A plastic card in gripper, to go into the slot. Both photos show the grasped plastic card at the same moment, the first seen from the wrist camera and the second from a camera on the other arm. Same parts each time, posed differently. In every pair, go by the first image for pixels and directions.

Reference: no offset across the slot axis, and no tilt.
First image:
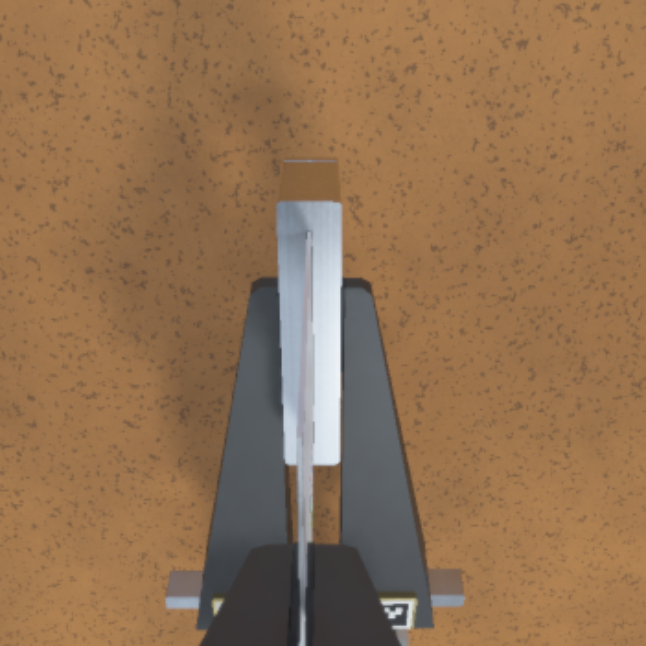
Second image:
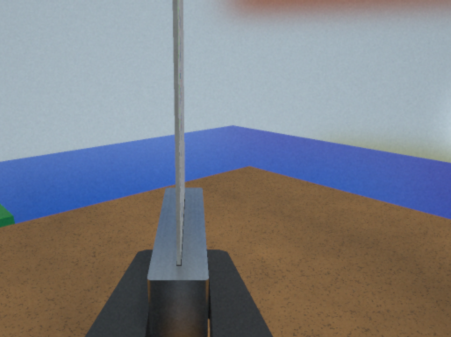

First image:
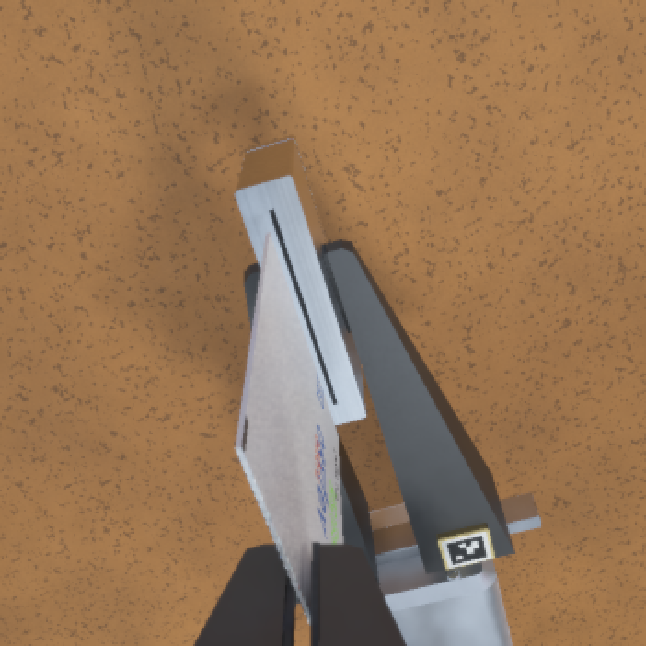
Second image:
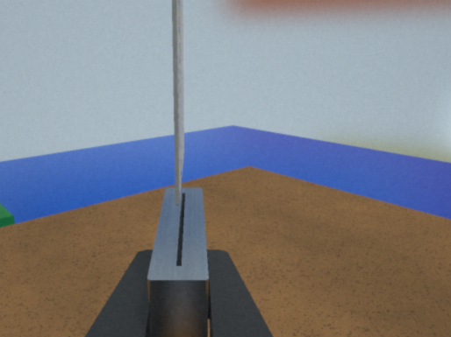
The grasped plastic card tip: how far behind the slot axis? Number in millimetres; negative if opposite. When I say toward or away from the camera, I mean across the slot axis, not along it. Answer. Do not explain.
0

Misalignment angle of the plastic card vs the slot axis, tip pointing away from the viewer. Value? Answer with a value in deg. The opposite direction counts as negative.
0.0

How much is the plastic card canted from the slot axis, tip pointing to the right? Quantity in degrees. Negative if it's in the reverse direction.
0.0

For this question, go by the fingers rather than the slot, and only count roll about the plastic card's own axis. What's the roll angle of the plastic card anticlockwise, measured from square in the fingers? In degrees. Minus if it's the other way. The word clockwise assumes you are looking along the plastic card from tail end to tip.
16.2

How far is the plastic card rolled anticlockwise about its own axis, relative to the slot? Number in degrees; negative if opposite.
0.0

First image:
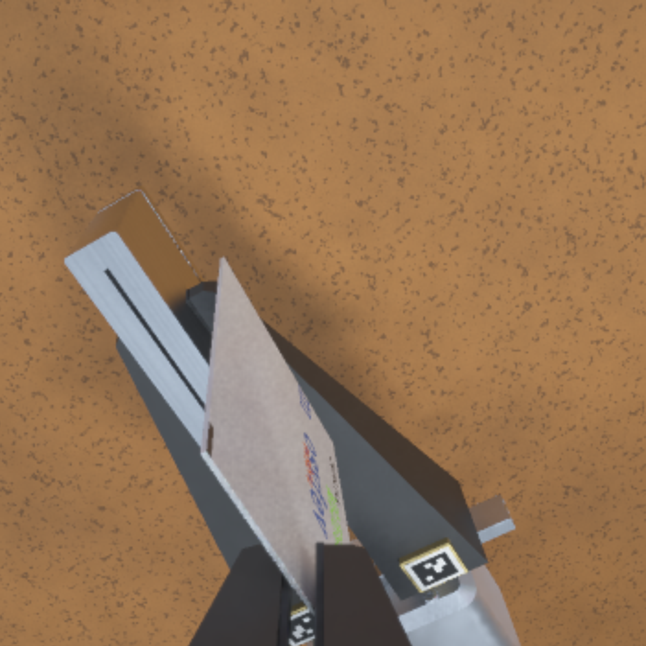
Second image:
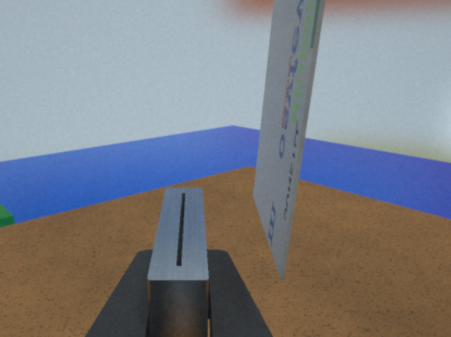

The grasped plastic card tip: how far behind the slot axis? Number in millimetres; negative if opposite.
-8

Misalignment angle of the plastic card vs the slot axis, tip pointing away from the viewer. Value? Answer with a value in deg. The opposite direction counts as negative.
1.6

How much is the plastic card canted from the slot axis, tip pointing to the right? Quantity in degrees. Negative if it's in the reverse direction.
-2.0

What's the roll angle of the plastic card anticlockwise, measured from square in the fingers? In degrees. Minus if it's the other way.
26.6

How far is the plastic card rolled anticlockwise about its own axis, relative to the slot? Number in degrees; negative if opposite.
-1.8

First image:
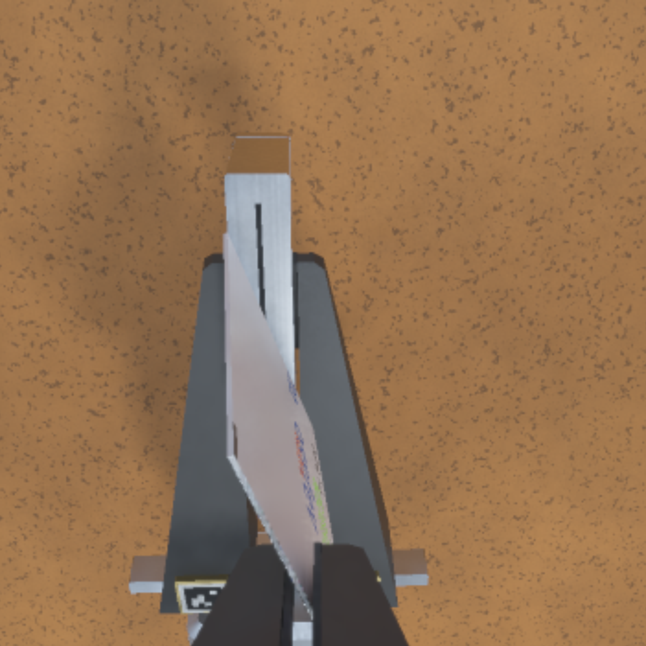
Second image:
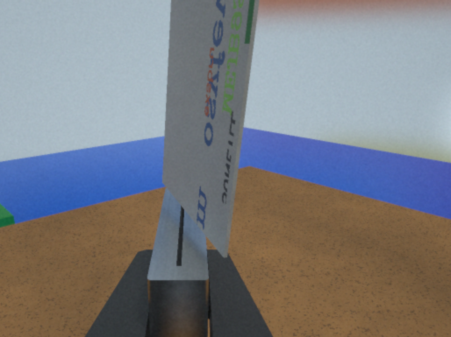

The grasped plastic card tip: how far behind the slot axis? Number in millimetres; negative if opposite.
3

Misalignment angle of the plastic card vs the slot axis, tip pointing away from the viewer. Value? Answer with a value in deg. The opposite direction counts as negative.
-0.9

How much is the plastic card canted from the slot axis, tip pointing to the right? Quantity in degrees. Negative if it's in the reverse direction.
-4.5

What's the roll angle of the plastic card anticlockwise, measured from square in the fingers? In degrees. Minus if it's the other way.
19.4

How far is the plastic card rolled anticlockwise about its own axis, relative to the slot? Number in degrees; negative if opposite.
19.5
